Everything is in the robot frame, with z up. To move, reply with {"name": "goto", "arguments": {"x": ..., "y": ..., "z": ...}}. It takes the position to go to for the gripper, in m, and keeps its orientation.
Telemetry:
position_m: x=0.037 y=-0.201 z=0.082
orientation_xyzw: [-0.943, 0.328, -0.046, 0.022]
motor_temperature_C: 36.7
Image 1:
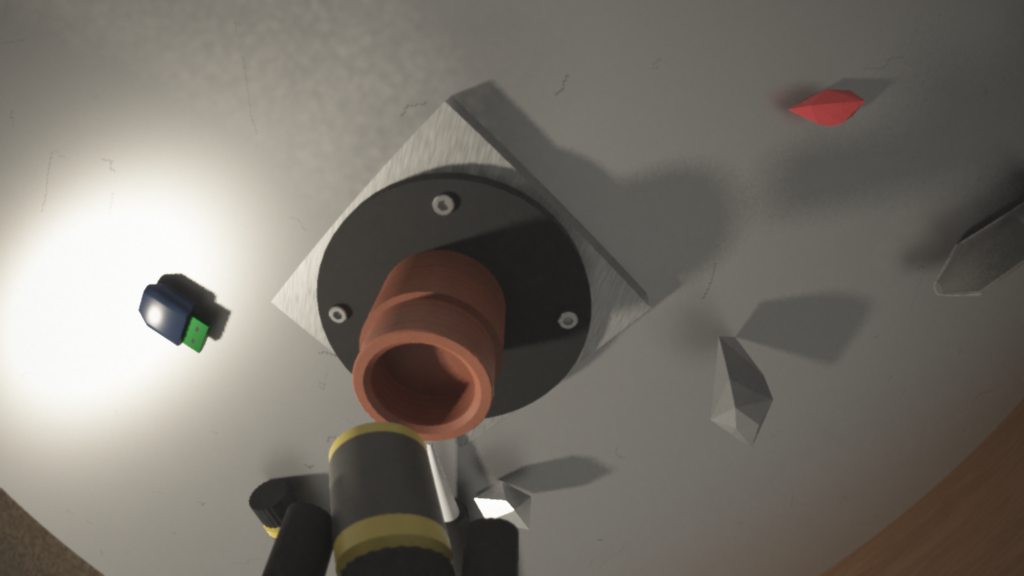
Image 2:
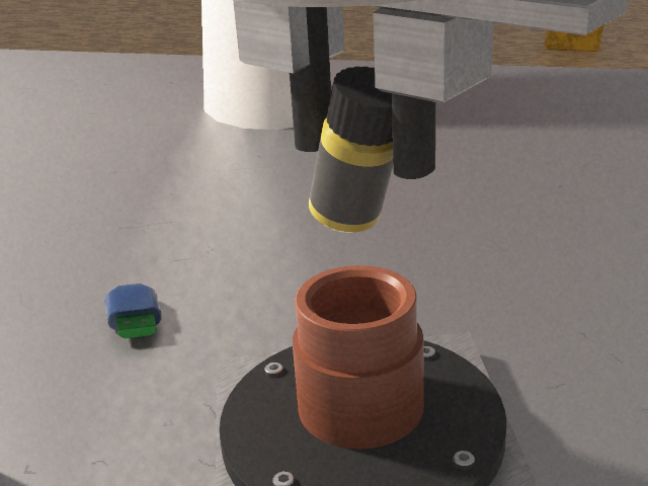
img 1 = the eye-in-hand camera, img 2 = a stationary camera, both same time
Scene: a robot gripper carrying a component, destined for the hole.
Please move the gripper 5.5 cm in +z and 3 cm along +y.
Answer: {"name": "goto", "arguments": {"x": 0.037, "y": -0.171, "z": 0.137}}
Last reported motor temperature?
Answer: 36.7 C
